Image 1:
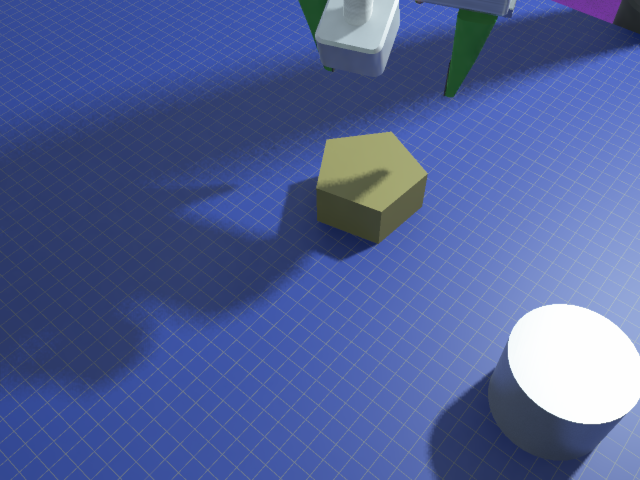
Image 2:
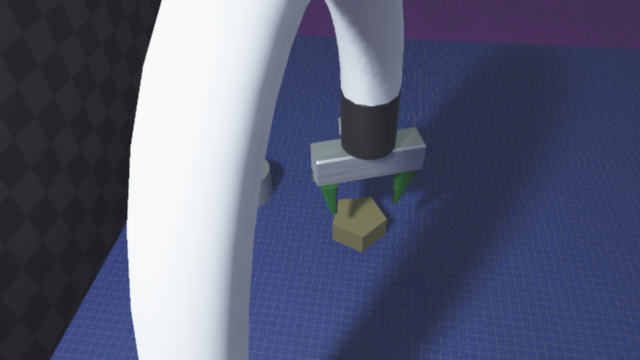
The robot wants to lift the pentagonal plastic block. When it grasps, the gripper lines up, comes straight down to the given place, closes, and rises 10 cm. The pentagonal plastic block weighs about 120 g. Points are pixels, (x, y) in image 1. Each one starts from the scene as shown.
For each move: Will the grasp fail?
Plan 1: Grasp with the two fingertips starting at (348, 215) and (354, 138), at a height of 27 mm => No.
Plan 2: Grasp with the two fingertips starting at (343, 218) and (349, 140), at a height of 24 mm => No.
